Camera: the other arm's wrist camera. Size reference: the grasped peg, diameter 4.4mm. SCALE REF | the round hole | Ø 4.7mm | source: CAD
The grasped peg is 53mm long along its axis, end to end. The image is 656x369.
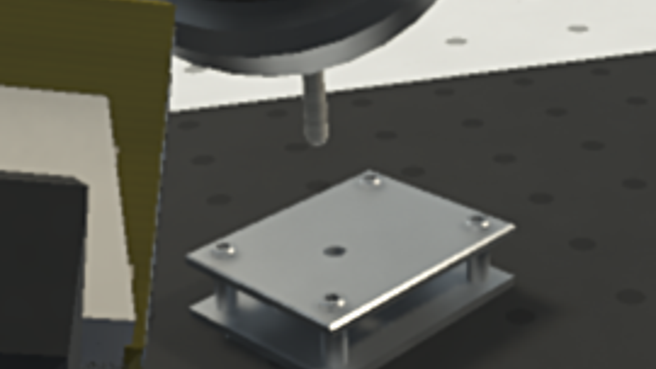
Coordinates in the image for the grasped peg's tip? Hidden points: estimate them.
(317, 143)

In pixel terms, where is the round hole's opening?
(334, 251)

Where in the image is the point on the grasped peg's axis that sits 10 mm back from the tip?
(314, 98)

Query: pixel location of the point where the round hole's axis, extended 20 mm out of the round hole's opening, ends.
(331, 162)

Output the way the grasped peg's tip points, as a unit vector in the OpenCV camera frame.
[0.02, 0.89, 0.46]

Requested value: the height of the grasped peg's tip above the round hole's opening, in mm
24.8

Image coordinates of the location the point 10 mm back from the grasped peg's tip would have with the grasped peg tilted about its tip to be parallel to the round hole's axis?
(315, 96)

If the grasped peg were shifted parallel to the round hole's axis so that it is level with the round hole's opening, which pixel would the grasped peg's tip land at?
(322, 255)

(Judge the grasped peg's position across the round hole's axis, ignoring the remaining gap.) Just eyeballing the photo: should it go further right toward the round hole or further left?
It should go further right.

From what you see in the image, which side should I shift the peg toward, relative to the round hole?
The right

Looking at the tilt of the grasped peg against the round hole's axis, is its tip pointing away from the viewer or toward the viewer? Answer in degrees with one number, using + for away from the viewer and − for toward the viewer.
6

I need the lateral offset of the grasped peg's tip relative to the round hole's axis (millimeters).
3.0
